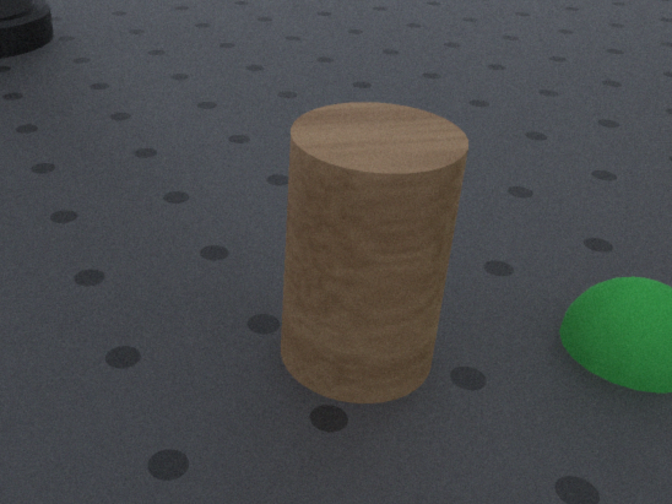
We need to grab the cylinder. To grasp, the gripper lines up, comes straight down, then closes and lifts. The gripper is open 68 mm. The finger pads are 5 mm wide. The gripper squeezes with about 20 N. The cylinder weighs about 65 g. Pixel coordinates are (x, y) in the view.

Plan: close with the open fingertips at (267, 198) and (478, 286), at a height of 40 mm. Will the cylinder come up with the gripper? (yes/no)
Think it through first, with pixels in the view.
Way in: clear.
The fingers overlap it by 30 mm from their tips.
Width at the pads: 44 mm
Once gripped, the pads press on it head-on.
Weight: about 65 g
Center of mass: (366, 252), 2 mm horizontally from the middle of where it's gripped
The pads can hold that.
Answer: yes
